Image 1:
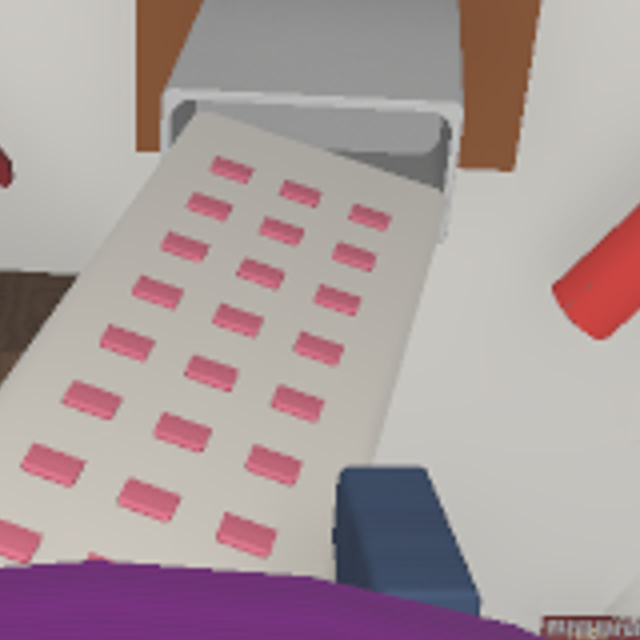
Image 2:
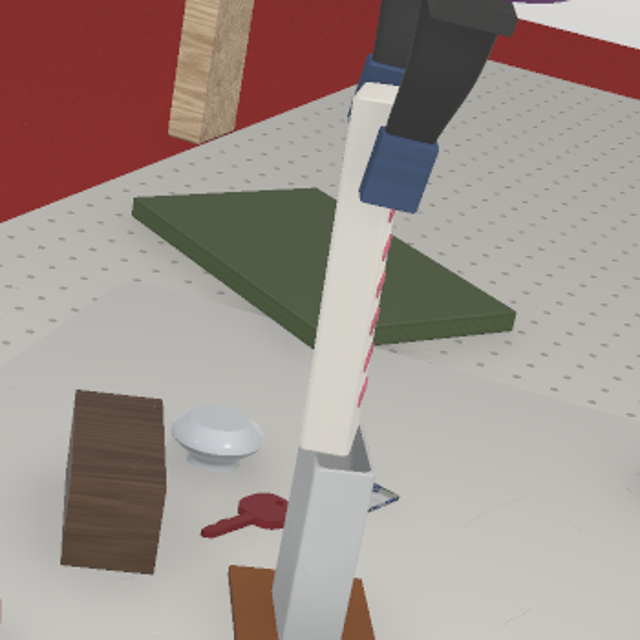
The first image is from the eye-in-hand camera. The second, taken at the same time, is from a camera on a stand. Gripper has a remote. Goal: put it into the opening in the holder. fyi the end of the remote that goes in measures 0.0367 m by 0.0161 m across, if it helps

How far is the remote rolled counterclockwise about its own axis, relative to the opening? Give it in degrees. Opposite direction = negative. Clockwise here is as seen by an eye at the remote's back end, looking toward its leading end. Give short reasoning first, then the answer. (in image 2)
Across its leading end, its midline runs from [307, 433] to [351, 441]
Matched to the opening, that would run from [307, 434] to [351, 439]
So it's rolled about 13° clockwise
Final answer: -13

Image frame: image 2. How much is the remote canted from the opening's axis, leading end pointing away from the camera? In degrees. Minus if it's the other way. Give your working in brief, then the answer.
If it were straight, the remote would be seen about 65° from end-on
It's seen about 72° from end-on
Its back end leans 72 - 65 = 7° away from the camera, so its leading end points towards the camera
Final answer: -7

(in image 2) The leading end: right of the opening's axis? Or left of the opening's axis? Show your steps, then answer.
Leading end at [329, 437], opening at [339, 444]
Gap along the axis ≈ 2.3 mm
Pushed straight in, it lands at [327, 443]
Its miss has a component of 11.2 px left
Scale that way ≈ 3.05 px/mm
Offset = 11.2 / 3.05 = 3.7 mm
Final answer: Left

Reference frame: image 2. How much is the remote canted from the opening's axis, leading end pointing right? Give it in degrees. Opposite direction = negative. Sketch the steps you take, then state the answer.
Leading end at [329, 437]
50 mm back along its center line: [353, 289]
If it were straight, that would be at [356, 295]
The difference has a component of 4.9 px left
At about 3.16 px/mm, that's 4.9 / 3.16 = 1.6 mm
Its back end leans asin(1.6 / 50) = 2° that way, so its leading end points right
Final answer: 2

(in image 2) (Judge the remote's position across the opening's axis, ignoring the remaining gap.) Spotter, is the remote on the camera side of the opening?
Yes

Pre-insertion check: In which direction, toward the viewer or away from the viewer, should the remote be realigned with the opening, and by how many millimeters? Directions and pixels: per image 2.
Away from the viewer, 1.1 mm

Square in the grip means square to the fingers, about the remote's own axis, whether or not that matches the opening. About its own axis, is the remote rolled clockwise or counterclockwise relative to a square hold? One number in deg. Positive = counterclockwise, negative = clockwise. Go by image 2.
-13
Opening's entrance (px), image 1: [305, 169]
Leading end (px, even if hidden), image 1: [305, 202]
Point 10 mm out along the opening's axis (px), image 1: [300, 196]
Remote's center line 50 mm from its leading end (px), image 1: [223, 372]
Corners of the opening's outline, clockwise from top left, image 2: [308, 416], [358, 422], [372, 473], [318, 467]
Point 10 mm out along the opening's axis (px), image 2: [344, 416]
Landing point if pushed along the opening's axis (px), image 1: [306, 195]

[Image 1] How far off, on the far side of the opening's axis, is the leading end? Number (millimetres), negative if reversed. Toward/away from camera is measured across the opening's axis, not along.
3.8

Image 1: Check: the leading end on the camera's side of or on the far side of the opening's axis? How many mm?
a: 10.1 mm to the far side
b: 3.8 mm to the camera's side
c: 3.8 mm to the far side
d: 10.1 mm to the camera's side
c

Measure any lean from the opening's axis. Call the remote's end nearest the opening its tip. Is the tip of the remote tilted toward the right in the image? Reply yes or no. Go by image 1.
yes
